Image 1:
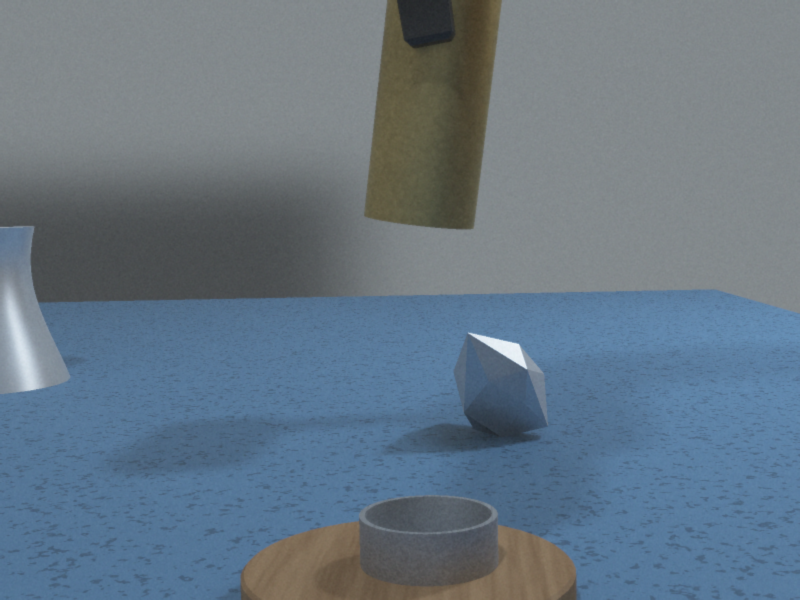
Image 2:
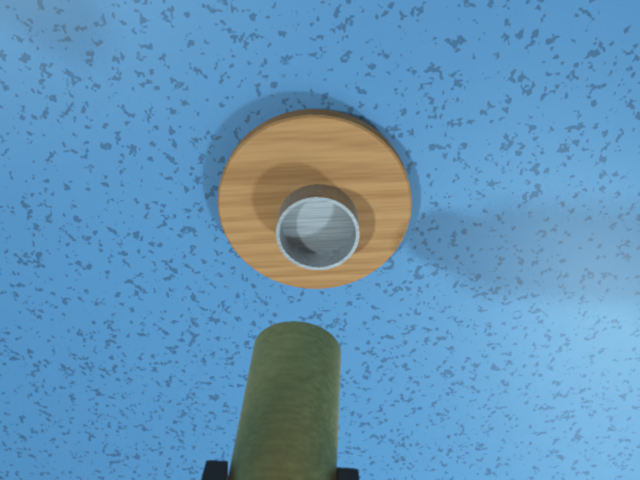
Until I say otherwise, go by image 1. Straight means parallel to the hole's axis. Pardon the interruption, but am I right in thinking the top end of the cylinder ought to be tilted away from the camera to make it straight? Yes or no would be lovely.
Yes
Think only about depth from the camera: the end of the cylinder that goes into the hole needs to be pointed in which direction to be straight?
Toward the camera
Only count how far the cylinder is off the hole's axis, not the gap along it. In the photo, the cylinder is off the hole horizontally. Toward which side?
The left side
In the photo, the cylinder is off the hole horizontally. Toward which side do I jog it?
The right side
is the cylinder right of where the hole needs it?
no
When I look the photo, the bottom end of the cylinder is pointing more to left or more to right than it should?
left
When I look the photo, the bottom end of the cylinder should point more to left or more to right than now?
right
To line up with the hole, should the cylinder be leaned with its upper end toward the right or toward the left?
Its upper end should be leaned toward the left.
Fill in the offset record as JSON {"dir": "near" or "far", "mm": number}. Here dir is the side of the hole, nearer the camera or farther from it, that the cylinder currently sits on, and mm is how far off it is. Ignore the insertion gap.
{"dir": "near", "mm": 4.1}
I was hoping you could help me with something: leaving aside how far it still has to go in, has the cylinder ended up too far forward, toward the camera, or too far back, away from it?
forward
